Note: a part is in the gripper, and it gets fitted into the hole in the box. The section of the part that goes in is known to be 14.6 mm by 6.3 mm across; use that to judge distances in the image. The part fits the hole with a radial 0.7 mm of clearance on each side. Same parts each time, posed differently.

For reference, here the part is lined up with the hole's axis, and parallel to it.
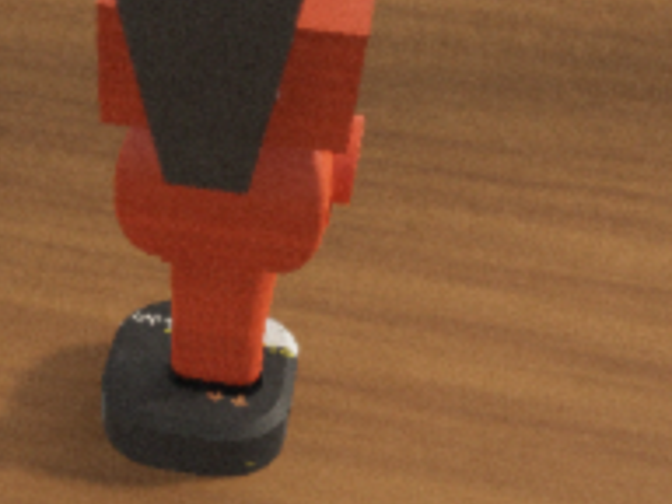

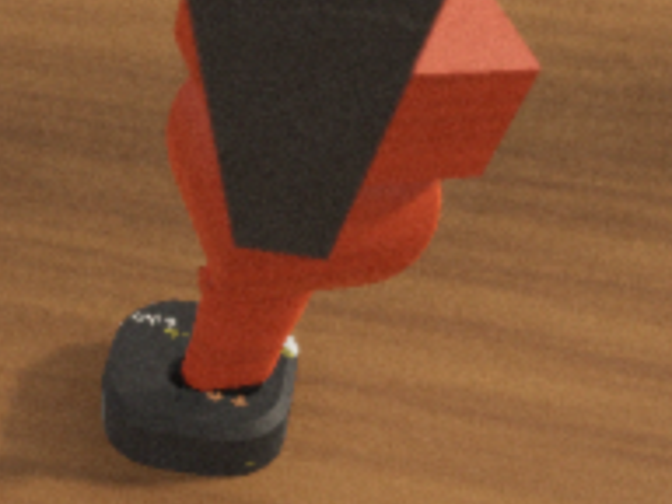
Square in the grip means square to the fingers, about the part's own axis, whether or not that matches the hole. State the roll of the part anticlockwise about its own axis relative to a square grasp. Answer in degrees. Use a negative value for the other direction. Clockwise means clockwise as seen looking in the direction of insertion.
28
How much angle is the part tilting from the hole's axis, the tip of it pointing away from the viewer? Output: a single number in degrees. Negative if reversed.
6
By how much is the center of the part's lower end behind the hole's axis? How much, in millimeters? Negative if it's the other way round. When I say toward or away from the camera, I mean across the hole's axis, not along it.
-4.9
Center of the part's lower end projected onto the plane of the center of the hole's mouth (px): x=224, y=399

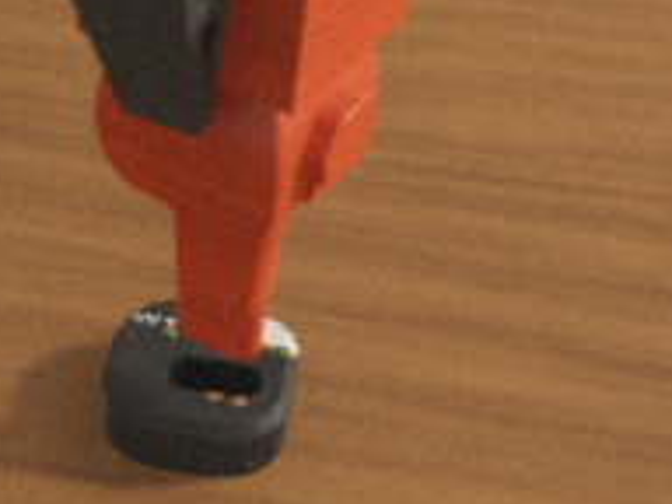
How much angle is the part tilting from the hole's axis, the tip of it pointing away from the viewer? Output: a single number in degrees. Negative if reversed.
0
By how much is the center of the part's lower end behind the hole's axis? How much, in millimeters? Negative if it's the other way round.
-0.6
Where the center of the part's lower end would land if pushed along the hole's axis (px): x=214, y=379

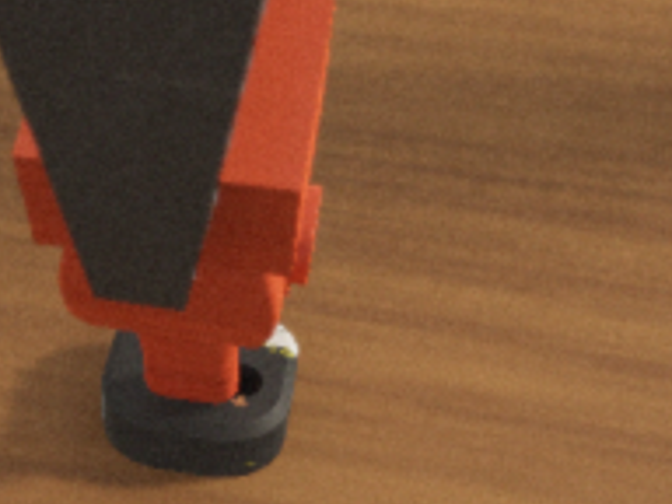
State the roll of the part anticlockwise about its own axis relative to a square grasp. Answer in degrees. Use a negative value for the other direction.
0
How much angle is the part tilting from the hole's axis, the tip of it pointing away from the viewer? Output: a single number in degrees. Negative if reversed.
14
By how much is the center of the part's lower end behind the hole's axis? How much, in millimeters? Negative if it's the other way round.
-3.4
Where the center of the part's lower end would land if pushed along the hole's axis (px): x=191, y=390

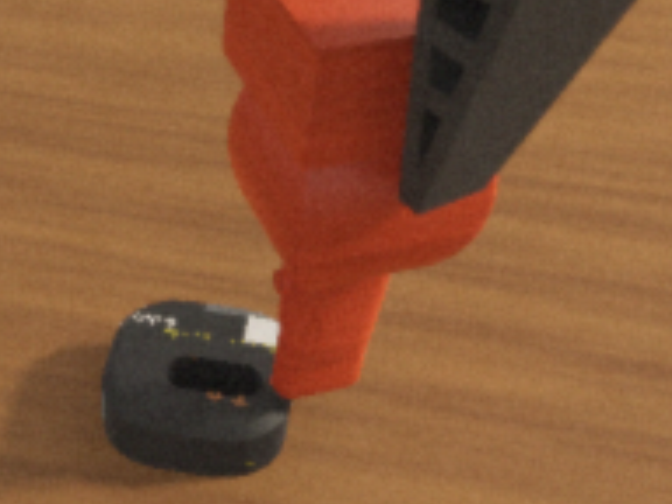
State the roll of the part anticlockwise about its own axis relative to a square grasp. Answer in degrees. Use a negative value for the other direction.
-13
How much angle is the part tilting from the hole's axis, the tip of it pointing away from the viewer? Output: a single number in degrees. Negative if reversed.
0
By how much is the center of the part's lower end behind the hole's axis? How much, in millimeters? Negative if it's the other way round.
-0.9
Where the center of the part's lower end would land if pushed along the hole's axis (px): x=312, y=392

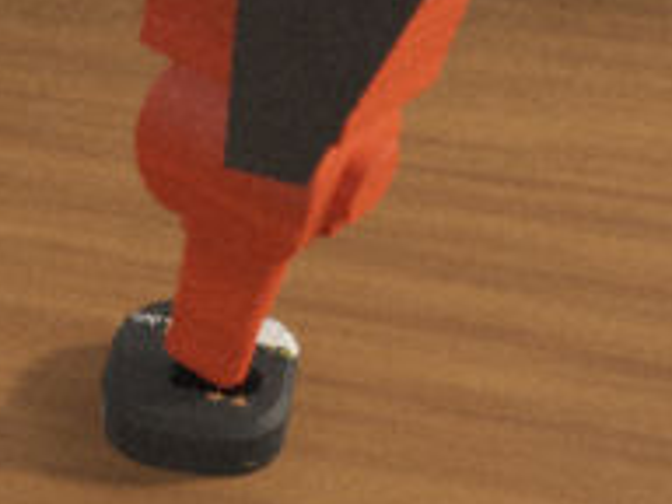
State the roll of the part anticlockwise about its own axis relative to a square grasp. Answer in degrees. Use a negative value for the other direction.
-29
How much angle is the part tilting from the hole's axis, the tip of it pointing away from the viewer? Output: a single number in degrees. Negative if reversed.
-5
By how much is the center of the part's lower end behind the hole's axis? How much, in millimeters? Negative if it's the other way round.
0.2
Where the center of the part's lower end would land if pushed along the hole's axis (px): x=202, y=374

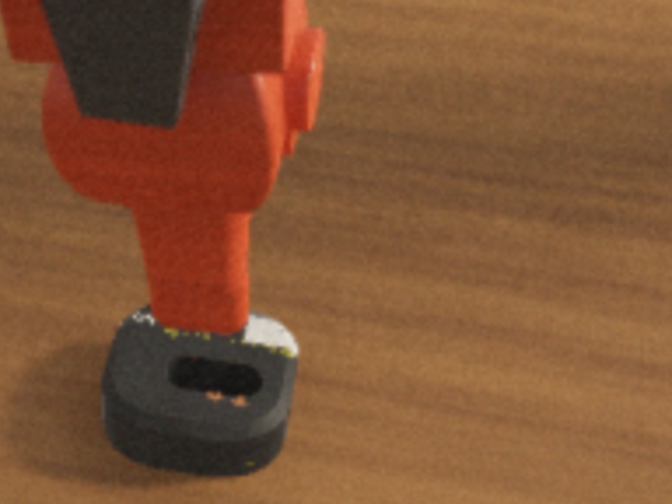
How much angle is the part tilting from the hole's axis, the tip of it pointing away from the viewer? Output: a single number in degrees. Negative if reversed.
4
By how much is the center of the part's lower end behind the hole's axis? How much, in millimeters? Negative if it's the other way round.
-2.8
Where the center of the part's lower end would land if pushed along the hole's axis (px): x=196, y=387

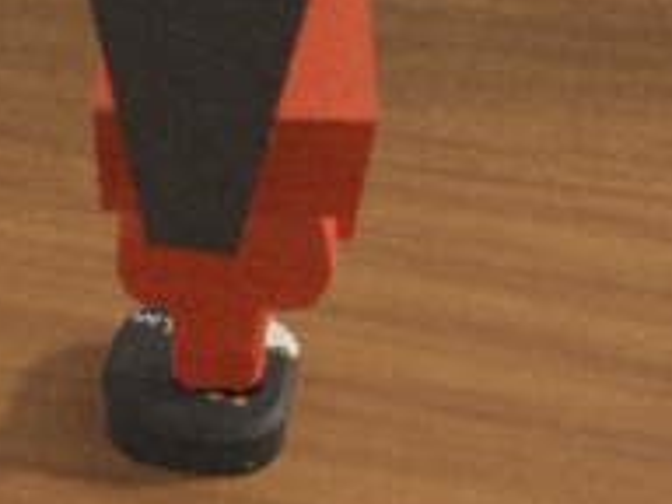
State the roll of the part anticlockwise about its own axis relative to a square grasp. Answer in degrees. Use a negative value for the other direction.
8
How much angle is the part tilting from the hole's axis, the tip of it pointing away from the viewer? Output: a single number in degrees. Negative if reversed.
10
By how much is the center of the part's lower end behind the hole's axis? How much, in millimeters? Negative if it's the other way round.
0.0
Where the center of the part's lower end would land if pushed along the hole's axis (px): x=216, y=376
